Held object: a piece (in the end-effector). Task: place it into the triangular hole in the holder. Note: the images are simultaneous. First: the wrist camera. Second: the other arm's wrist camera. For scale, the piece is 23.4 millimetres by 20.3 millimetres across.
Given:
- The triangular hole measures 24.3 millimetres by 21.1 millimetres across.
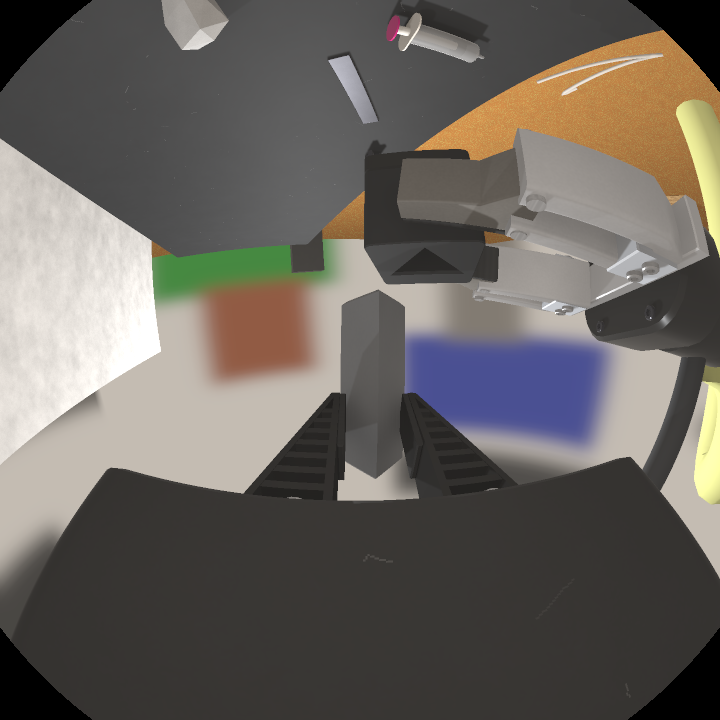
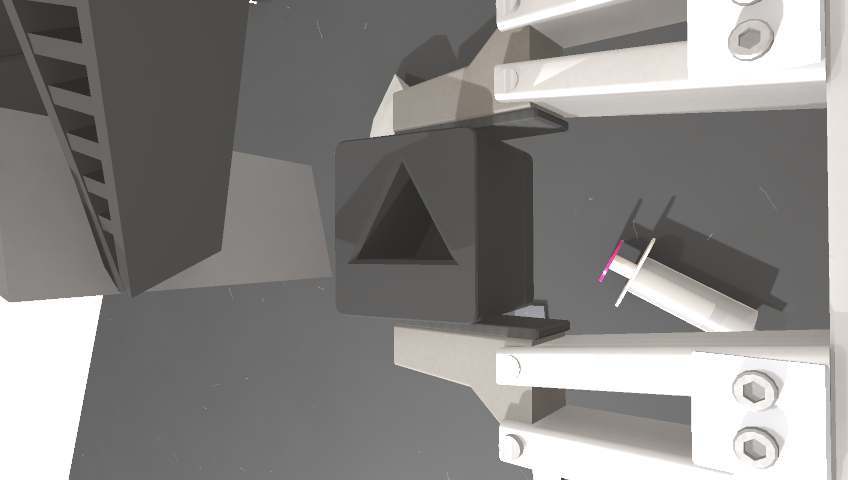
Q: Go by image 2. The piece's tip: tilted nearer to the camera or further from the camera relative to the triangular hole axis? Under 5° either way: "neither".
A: neither
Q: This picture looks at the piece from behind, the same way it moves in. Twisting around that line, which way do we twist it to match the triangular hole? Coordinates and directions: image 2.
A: Counterclockwise.
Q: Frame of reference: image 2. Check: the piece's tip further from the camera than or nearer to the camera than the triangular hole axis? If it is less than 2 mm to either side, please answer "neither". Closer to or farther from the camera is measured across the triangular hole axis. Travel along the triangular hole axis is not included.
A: further
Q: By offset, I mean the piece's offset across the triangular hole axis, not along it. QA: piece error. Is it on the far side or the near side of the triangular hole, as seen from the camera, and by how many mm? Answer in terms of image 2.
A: Far side, 18.0 mm
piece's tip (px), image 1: (375, 298)
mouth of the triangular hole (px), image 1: (426, 266)
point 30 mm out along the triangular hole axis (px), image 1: (428, 354)
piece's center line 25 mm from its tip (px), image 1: (374, 371)
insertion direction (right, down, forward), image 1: [0.01, -1.00, 0.03]
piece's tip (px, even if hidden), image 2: (301, 229)
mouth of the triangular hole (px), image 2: (400, 226)
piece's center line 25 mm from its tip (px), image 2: (201, 225)
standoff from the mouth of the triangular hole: 10.6 mm
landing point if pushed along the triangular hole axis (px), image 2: (332, 230)
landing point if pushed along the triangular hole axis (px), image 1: (375, 269)
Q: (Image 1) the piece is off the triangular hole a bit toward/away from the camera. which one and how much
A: away, 2.4 mm
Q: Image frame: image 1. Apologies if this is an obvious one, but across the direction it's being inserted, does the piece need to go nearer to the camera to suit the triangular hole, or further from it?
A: nearer
